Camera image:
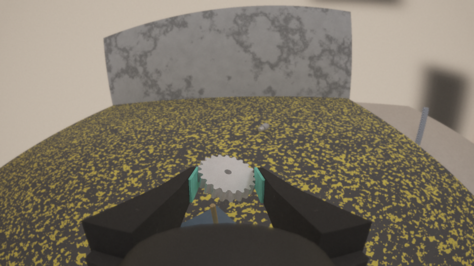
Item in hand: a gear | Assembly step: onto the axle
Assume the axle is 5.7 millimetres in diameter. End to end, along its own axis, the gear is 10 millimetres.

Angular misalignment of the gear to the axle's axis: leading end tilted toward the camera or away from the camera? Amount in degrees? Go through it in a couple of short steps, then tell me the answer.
Leading end at [225, 180]
10 mm back along its center line: [227, 171]
If it were straight, that would be at [224, 171]
The difference has a component of 0.7 px toward the camera
At about 0.68 px/mm, that's 0.7 / 0.68 = 1.0 mm
Its rear end leans asin(1.0 / 10) = 6° that way, so its leading end points away from the camera
Final answer: 6° away
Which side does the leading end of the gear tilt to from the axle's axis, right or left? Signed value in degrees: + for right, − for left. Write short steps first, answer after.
Leading end at [225, 180]
10 mm back along its center line: [227, 171]
If it were straight, that would be at [224, 171]
The difference has a component of 3.3 px right
At about 1.22 px/mm, that's 3.3 / 1.22 = 2.7 mm
Its rear end leans asin(2.7 / 10) = 16° that way, so its leading end points left
Final answer: -16
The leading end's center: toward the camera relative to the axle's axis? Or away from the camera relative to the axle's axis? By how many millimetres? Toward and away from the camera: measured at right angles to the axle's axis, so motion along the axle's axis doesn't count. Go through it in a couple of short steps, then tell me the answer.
Leading end at [225, 180], axle at [212, 204]
Gap along the axis ≈ 39.1 mm
Pushed straight on, it lands at [228, 212]
Its miss has a component of 9.8 px toward the camera
Scale that way ≈ 0.69 px/mm
Offset = 9.8 / 0.69 = 14.2 mm
Final answer: 14.2 mm toward
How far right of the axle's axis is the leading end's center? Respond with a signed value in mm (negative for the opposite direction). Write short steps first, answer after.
Leading end at [225, 180], axle at [212, 204]
Gap along the axis ≈ 39.1 mm
Pushed straight on, it lands at [228, 212]
Its miss has a component of 15.1 px right
Scale that way ≈ 1.01 px/mm
Offset = 15.1 / 1.01 = 15.0 mm
Final answer: +15.0
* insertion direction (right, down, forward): [0.06, 0.92, 0.38]
